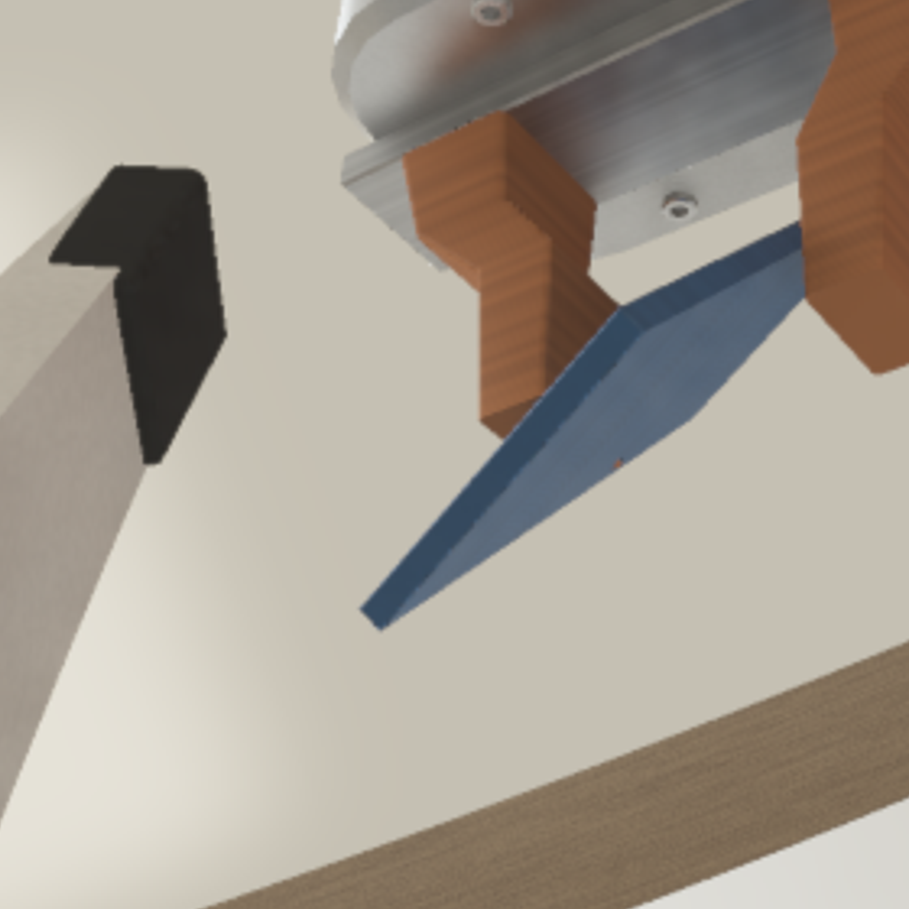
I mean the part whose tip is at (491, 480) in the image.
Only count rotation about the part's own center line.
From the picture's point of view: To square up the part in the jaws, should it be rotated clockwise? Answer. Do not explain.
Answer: Yes
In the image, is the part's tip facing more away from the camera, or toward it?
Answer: Toward
